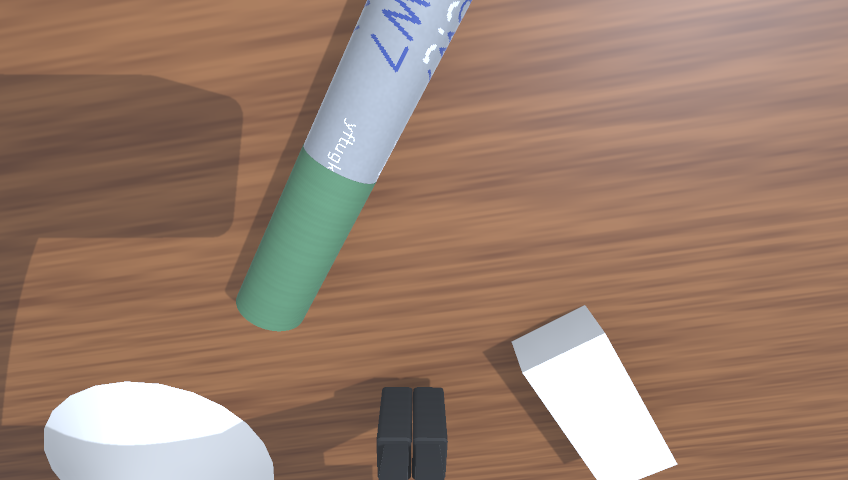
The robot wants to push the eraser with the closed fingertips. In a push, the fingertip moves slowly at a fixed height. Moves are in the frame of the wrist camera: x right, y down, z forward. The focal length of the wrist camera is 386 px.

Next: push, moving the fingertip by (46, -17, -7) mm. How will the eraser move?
It slides, and turns clockwise by about 40° (seen from above).

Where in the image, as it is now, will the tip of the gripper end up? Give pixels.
(582, 352)

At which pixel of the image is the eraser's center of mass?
(595, 404)

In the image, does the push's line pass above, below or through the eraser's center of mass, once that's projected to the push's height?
Above it
